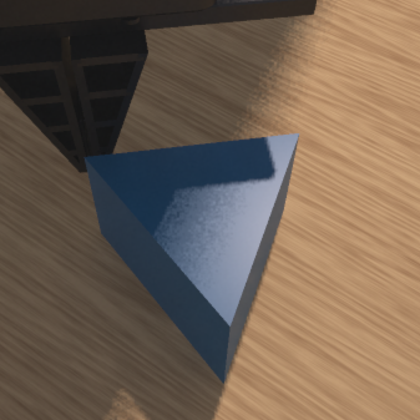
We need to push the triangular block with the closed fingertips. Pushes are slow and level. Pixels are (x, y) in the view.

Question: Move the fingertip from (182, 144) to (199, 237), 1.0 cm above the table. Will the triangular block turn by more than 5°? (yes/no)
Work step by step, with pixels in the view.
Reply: In the view, it goes mostly down.
The center of mass is at (203, 237). Projected to the push's height, it's at (203, 255).
The push's line passes through the center of mass.
Pushing down, through the center of mass, slides it with almost no turn.
Answer: no
